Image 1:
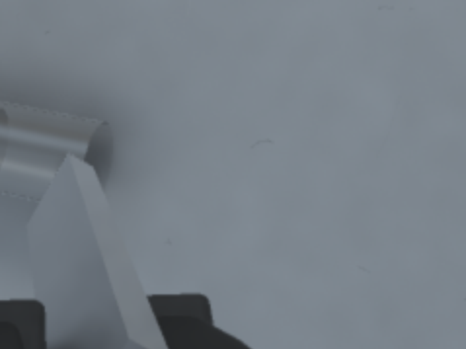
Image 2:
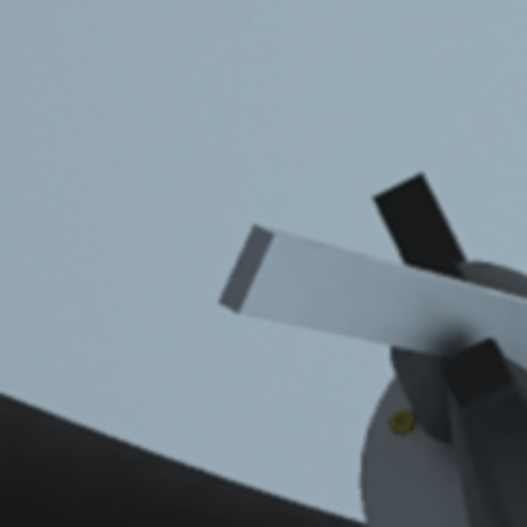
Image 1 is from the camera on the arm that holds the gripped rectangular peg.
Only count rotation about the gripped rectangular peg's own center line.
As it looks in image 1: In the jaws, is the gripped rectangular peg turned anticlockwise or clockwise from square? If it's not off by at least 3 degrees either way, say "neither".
Clockwise

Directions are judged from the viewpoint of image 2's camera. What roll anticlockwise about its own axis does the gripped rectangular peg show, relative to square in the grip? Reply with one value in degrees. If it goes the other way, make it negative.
31

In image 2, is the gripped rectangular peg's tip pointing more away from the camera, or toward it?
Toward
